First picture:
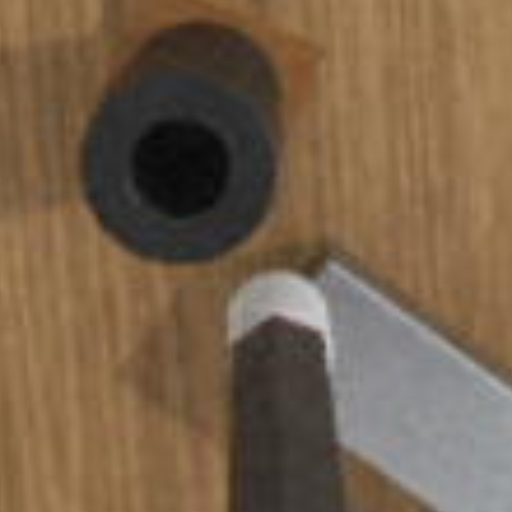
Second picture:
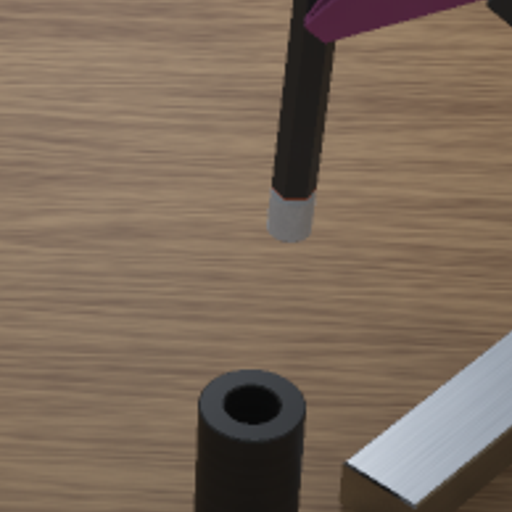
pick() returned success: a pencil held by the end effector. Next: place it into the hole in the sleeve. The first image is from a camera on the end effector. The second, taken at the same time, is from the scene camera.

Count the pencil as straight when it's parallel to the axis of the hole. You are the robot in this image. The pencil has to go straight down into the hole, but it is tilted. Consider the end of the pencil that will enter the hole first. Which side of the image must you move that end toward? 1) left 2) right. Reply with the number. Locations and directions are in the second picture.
2
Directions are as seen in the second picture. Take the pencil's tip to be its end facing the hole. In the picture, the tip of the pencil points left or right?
left
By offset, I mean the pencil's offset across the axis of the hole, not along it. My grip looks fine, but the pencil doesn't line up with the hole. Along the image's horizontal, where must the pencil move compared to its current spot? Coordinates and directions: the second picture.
To the left of it.
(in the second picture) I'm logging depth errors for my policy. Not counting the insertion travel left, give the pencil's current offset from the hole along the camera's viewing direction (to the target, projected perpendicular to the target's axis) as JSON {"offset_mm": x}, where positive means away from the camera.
{"offset_mm": 10.6}
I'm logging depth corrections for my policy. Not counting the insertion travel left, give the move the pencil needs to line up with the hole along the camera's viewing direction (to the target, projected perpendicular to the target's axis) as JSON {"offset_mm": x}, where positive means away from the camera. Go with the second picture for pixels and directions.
{"offset_mm": -10.6}
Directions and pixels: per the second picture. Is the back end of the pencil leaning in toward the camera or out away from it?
away
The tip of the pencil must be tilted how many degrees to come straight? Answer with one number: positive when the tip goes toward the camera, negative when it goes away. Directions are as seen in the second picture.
-2.0°
